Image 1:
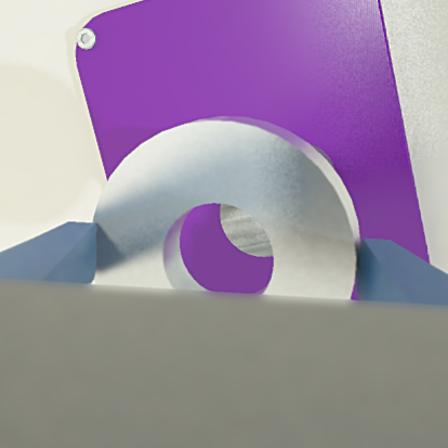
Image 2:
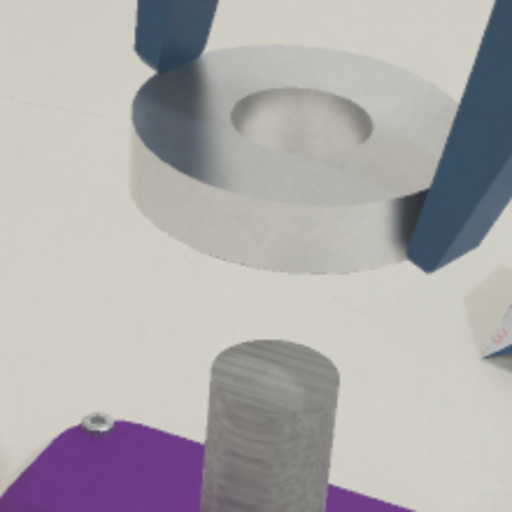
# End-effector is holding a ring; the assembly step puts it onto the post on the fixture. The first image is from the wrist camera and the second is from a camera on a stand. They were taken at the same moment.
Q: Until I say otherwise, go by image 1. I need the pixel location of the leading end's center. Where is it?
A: [230, 246]
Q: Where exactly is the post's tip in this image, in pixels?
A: [261, 214]
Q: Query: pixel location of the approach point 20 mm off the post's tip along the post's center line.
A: [240, 235]
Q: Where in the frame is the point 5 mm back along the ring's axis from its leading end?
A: [224, 252]
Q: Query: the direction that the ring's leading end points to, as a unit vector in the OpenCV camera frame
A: [0.26, -0.26, 0.93]
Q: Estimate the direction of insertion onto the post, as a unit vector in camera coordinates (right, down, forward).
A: [0.27, -0.26, 0.93]
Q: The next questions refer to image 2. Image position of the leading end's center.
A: [295, 187]
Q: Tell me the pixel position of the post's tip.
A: [275, 374]
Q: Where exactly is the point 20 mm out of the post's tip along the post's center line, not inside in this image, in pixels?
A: [287, 247]
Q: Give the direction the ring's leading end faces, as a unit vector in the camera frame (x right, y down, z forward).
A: [-0.06, 0.83, 0.55]
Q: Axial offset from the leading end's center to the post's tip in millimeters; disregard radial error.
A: 29 mm
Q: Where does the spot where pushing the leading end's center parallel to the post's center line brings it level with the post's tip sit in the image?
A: [276, 374]
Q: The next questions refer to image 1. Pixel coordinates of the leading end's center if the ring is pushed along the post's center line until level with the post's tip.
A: [263, 214]
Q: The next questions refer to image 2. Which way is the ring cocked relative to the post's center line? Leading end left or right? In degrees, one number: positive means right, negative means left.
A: 0
